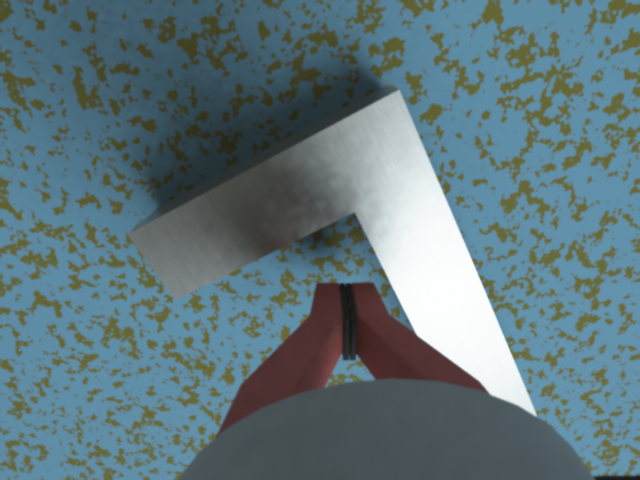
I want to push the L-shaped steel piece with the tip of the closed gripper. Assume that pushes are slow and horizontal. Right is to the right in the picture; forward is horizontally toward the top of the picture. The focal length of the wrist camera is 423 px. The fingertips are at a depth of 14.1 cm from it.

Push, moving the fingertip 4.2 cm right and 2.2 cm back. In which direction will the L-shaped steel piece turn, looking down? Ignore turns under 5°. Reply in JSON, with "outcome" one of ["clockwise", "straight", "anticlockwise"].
{"outcome": "anticlockwise"}

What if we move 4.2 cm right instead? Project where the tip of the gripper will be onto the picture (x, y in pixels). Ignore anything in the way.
(471, 300)

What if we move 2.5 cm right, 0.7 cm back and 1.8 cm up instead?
(432, 351)
